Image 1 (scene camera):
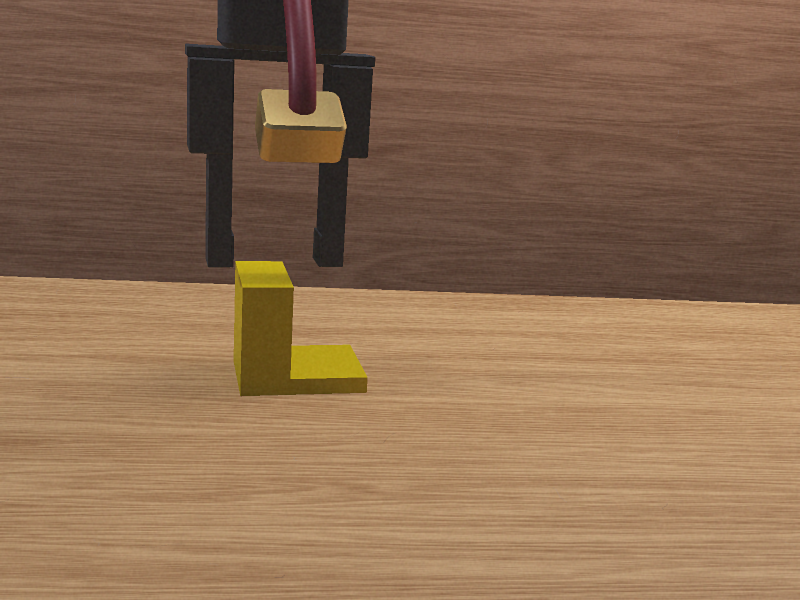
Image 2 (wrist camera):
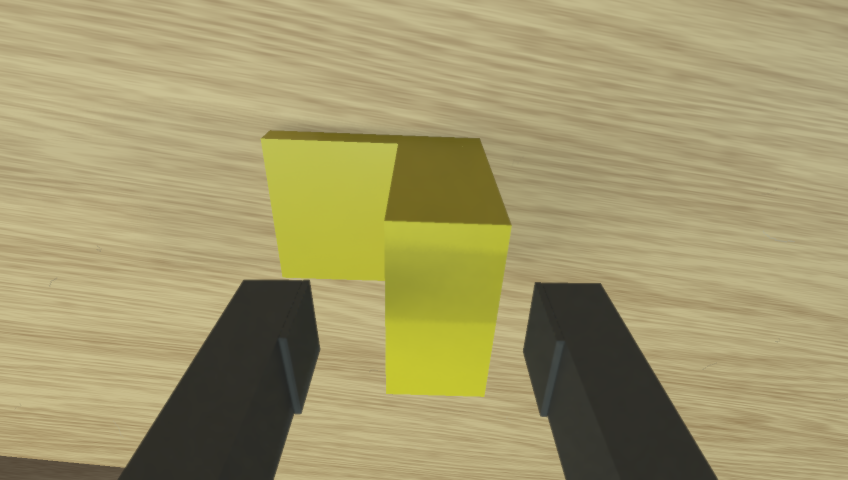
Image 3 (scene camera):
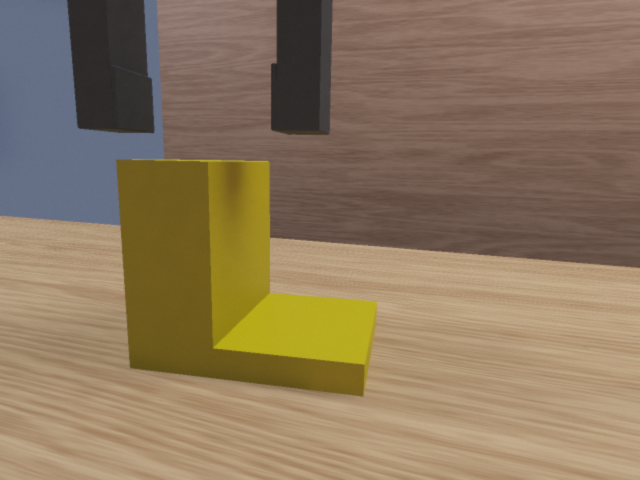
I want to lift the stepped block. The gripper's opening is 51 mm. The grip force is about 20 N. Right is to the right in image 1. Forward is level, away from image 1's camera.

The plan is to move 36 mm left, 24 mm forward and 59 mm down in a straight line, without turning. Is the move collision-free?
No.
